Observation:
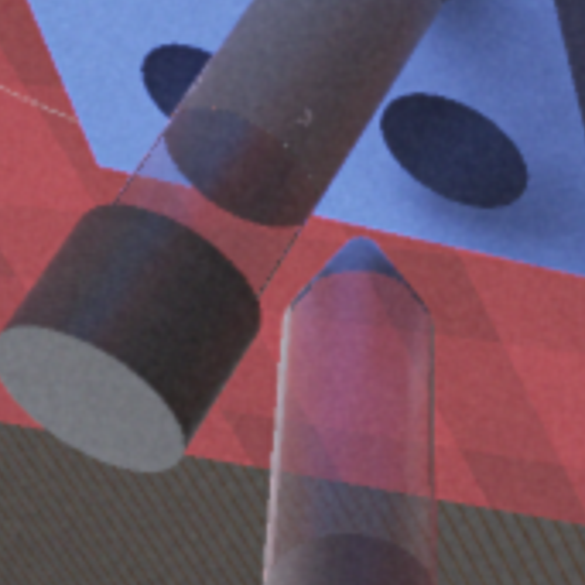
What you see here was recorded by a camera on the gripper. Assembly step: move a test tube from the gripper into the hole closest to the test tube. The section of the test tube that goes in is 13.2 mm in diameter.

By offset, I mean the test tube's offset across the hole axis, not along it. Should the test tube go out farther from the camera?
No
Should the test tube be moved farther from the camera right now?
No
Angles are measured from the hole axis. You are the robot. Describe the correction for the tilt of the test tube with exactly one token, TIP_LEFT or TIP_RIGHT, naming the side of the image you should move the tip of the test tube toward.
TIP_RIGHT
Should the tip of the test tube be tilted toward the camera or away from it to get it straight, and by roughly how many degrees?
Toward the camera, 26°
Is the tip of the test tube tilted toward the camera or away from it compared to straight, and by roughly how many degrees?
Away from the camera, 26°
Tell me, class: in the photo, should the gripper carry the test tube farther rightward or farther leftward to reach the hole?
It should carry it farther rightward.
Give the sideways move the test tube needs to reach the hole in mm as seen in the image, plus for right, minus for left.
+3 mm
